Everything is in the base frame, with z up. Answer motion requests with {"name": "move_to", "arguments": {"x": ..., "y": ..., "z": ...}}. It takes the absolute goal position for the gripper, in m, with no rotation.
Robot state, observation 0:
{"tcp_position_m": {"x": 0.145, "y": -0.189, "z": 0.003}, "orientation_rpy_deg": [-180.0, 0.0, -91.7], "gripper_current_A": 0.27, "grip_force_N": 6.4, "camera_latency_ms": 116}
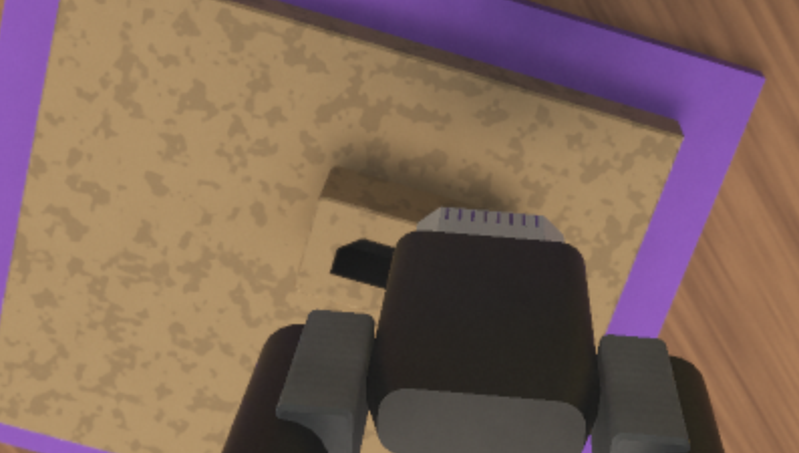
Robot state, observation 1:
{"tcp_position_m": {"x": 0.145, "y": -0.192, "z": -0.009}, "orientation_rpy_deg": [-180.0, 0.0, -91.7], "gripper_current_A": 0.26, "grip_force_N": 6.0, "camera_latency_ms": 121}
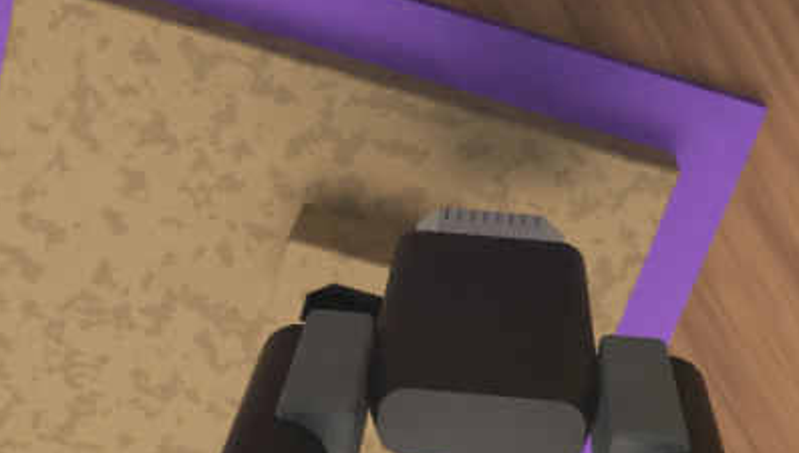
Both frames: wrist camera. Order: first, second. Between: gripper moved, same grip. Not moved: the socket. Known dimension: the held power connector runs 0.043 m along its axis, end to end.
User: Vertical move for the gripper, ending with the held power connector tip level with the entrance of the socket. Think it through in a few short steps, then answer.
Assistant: Now at {"x": 0.145, "y": -0.192, "z": -0.009}
Move by {"x": 0.000, "y": 0.000, "z": -0.001}
x: 0.145 + 0.000 = 0.145
y: -0.192 + 0.000 = -0.192
z: -0.009 - 0.001 = -0.010
Answer: {"name": "move_to", "arguments": {"x": 0.145, "y": -0.192, "z": -0.010}}

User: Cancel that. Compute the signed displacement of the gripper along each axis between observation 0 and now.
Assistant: {"x": 0.000, "y": -0.003, "z": -0.012}

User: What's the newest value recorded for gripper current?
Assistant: 0.26 A
